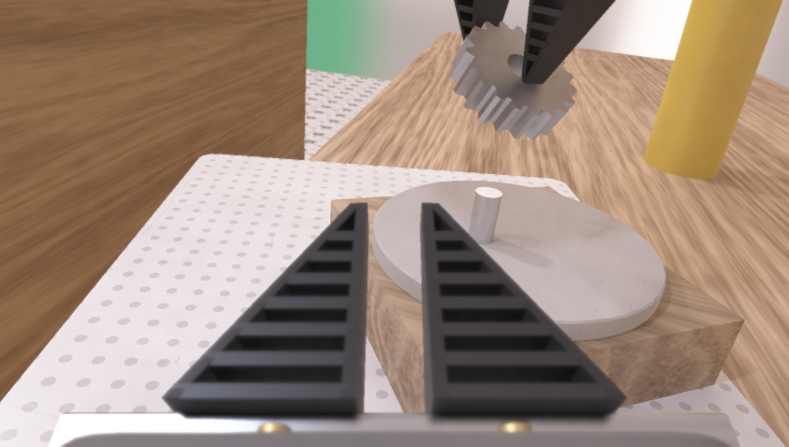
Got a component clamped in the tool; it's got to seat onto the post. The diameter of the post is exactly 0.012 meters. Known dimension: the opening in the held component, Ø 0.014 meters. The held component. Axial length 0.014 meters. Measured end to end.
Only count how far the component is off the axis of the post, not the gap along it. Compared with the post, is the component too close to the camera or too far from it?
Too far
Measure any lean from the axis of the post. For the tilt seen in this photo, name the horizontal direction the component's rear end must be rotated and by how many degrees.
Left, 22.5°
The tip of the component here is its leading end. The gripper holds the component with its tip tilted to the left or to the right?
The tip is tilted to the left.
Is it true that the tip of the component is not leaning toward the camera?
Yes
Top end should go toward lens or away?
away
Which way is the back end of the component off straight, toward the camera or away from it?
Toward the camera, by 26.7°.
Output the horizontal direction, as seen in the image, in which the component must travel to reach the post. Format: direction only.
right
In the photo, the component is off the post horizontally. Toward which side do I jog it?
The right side
